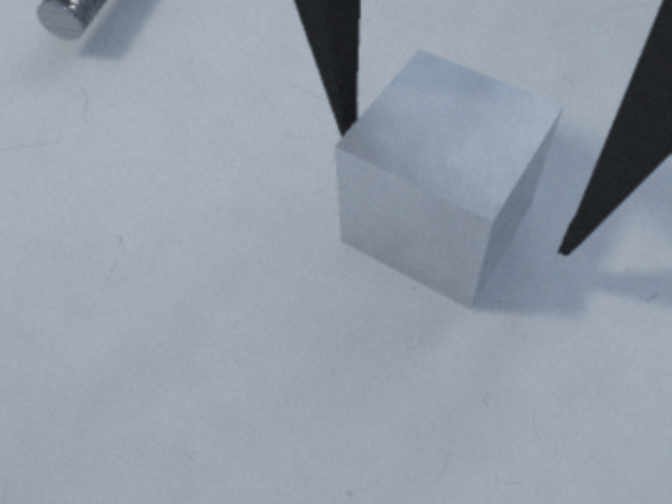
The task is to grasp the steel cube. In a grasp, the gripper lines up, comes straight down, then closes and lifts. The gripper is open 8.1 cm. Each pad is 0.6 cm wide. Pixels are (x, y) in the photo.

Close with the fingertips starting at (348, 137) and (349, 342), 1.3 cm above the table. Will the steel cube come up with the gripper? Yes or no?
No
